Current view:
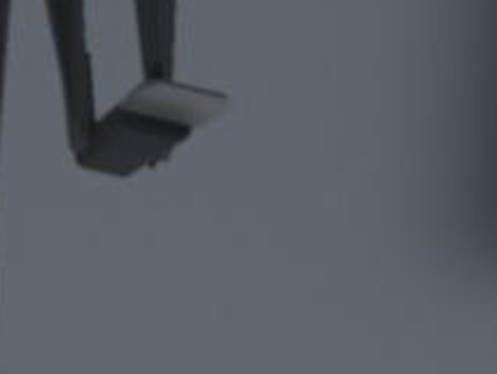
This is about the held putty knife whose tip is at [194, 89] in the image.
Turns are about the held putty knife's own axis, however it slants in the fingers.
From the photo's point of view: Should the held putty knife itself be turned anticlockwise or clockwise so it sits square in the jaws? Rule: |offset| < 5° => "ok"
Anticlockwise

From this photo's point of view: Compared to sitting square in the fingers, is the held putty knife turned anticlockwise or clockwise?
Clockwise

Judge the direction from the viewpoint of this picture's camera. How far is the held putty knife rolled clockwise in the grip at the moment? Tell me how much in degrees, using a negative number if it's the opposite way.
7
